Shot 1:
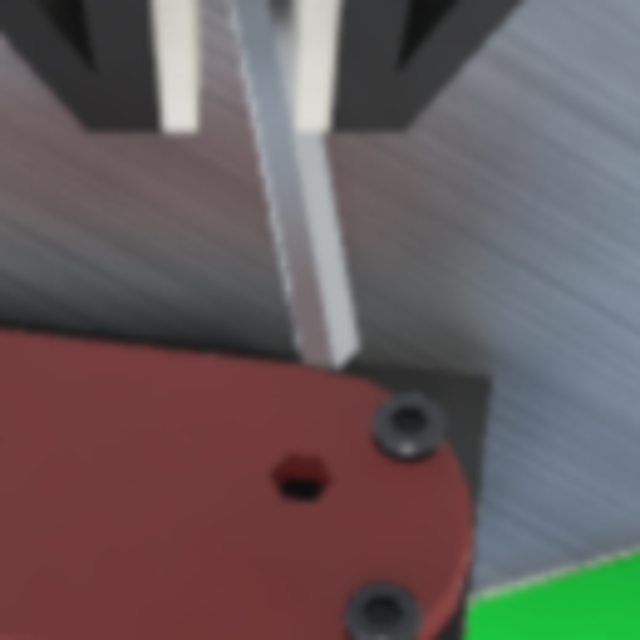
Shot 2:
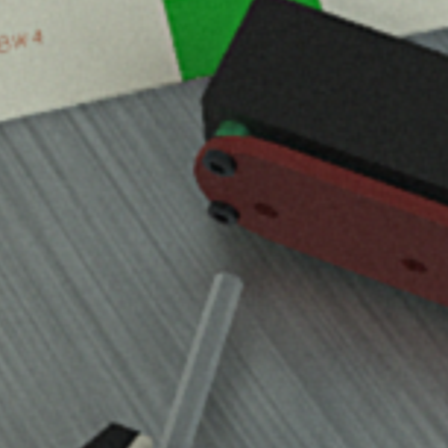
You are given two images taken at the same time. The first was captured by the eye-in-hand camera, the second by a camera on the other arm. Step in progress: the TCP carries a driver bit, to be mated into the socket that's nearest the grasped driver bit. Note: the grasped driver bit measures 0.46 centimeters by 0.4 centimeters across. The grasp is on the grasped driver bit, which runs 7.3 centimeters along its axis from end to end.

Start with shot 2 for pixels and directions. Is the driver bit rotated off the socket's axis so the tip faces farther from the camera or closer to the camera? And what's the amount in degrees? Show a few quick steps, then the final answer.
Tip at (229, 278)
20 mm back along its center line: (193, 391)
If it were straight, that would be at (177, 388)
The difference has a component of 2.8 px closer to the camera
At about 1.95 px/mm, that's 2.8 / 1.95 = 1.4 mm
Its tail end leans asin(1.4 / 20) = 4° that way, so its tip points farther from the camera
So: 4 degrees farther

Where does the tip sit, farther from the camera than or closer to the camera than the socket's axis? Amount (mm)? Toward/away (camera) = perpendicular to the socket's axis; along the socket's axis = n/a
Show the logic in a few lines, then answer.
Shot 2: tip at (229, 278), socket at (265, 210)
Shot 1: tip at (327, 345), socket at (301, 478)
Let g be the gap along the axis, d the offset away from shot 2's camera, and s the offset to the right in shot 2
s ≈ -0.6 mm
In shot 2 it looks 12.0 mm out along the axis: 0.91 g + 0.42 d = 12.0
In shot 1 it looks 9.3 mm out along the axis: 0.59 g + 0.77 d + 0.26 s = 9.3
Solving: g = 11.6 mm, d = 3.4 mm
So: 3.4 mm farther

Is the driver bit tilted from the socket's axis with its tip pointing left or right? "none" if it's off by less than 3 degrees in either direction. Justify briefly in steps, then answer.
Tip at (229, 278)
20 mm back along its center line: (193, 391)
If it were straight, that would be at (177, 388)
The difference has a component of 14.9 px right
At about 6.59 px/mm, that's 14.9 / 6.59 = 2.3 mm
Its tail end leans asin(2.3 / 20) = 7° that way, so its tip points left
So: left
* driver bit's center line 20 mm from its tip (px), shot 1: (293, 162)
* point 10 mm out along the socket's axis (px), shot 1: (303, 393)
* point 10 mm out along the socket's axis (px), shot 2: (241, 263)
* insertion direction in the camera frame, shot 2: [0.36, -0.79, 0.50]
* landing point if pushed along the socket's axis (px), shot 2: (258, 216)
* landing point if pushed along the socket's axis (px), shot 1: (324, 444)

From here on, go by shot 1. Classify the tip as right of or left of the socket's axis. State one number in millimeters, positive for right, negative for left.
1.6

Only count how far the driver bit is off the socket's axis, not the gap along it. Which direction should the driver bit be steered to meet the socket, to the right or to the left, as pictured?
It should be steered to the left.

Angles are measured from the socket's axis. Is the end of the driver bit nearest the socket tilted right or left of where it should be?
right

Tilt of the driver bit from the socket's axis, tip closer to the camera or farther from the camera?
farther

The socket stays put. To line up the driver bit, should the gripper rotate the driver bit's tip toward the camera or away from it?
Rotate the tip 2° toward the camera.
